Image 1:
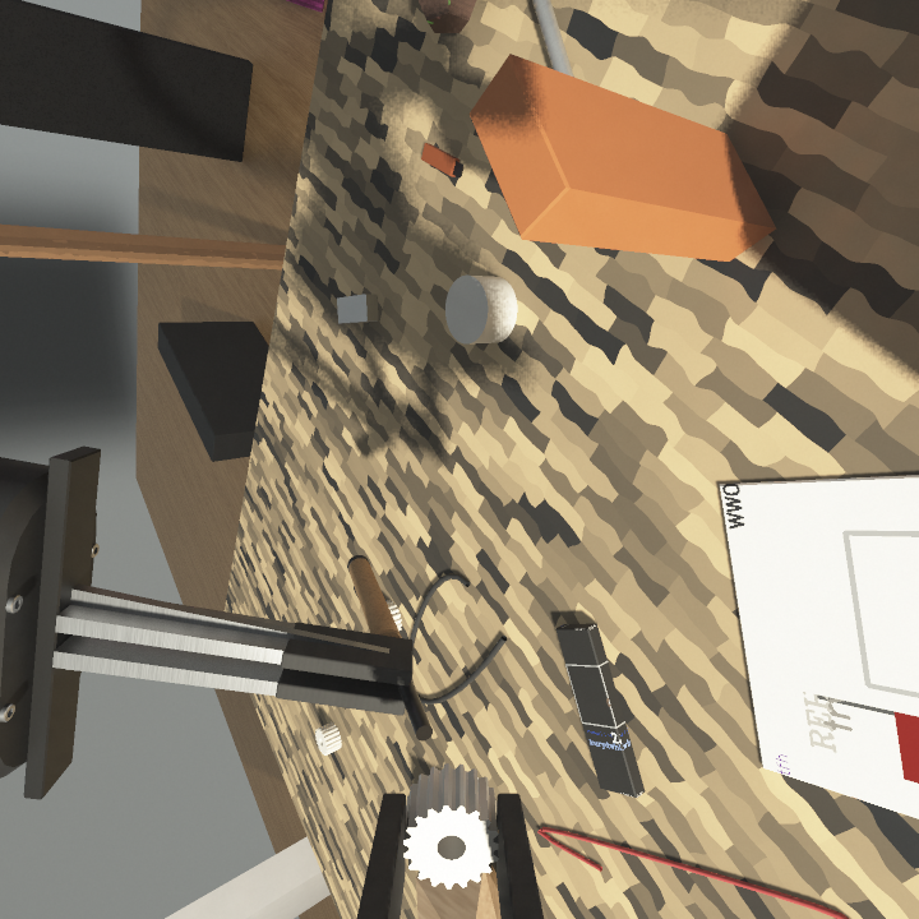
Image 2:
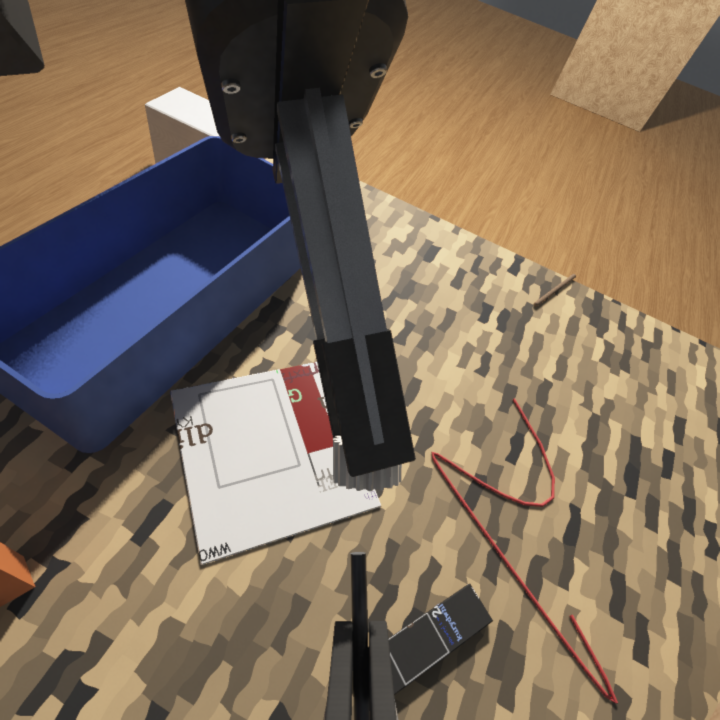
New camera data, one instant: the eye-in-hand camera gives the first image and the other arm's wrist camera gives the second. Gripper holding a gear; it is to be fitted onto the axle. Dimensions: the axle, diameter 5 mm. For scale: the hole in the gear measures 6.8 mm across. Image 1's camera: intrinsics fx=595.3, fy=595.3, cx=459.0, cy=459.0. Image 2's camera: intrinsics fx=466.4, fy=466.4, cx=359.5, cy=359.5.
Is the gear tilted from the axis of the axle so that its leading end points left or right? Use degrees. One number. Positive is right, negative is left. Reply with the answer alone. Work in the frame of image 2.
-2
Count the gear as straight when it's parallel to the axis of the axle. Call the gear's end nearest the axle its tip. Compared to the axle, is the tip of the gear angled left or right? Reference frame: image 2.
Left.
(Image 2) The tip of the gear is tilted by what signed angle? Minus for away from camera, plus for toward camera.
-18°
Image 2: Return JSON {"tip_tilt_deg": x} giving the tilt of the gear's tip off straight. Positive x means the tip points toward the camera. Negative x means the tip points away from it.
{"tip_tilt_deg": -18}
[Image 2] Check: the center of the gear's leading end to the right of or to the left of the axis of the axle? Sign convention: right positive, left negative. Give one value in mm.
4
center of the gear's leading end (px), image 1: x=451, y=802
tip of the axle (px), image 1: x=424, y=733
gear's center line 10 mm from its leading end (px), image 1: x=451, y=834
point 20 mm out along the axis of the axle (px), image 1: x=444, y=783
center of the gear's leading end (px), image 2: x=367, y=479
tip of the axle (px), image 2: x=358, y=553
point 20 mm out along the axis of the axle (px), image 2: x=356, y=488
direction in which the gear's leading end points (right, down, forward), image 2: [-0.01, 1.00, 0.06]
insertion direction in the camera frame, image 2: [0.03, 0.97, -0.24]
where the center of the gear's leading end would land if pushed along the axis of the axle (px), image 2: x=369, y=551
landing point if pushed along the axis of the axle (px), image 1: x=428, y=743
